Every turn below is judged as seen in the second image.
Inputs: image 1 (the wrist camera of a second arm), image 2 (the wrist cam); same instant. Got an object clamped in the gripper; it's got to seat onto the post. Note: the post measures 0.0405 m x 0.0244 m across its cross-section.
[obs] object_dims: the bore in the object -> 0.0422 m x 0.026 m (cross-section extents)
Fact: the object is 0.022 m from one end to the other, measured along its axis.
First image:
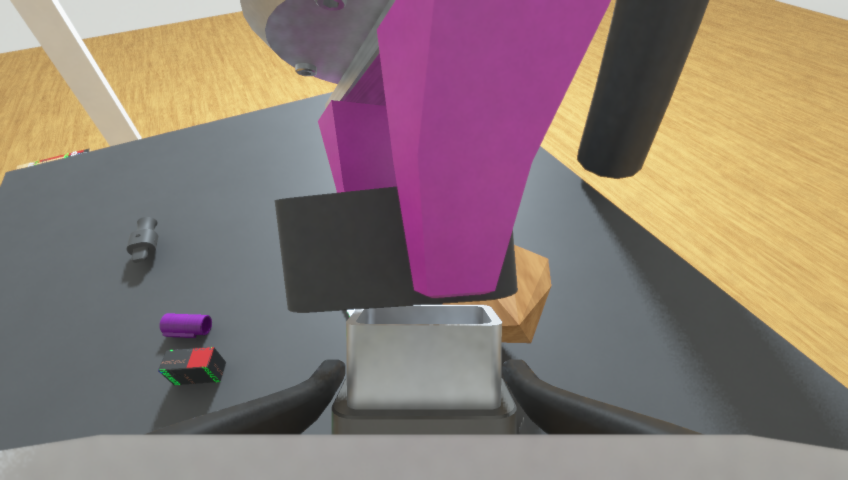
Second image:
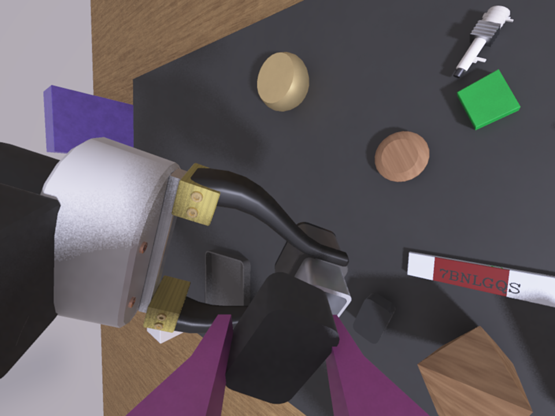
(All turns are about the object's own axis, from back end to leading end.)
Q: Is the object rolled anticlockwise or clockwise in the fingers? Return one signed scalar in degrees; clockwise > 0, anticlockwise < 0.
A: 29
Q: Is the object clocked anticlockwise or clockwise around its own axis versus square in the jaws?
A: clockwise
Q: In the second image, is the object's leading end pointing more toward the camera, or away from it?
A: away
